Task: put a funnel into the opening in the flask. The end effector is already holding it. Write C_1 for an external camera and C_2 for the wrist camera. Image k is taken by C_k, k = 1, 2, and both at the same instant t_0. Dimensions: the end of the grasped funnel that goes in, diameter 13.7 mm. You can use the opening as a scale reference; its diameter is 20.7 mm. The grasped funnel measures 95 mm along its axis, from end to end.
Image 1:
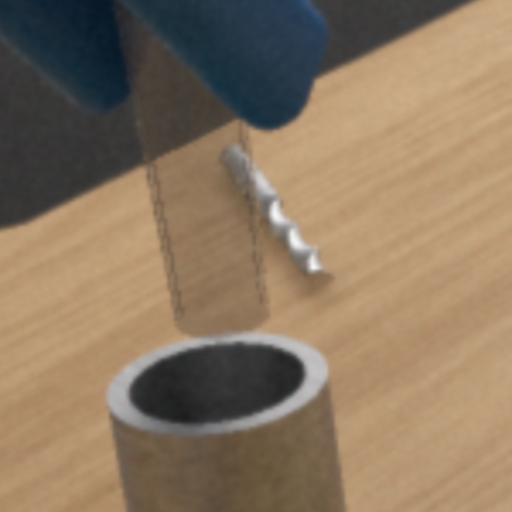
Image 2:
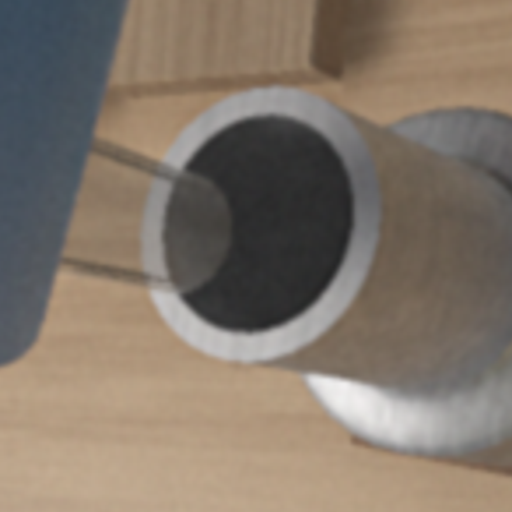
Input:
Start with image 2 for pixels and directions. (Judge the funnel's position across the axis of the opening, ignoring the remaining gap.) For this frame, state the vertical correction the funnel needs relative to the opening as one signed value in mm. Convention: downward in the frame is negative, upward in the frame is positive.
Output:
+3 mm
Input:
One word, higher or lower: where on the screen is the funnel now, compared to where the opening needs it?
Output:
lower
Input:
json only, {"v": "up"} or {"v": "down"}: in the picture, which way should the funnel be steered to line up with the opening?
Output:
{"v": "up"}
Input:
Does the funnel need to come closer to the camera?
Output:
Yes.
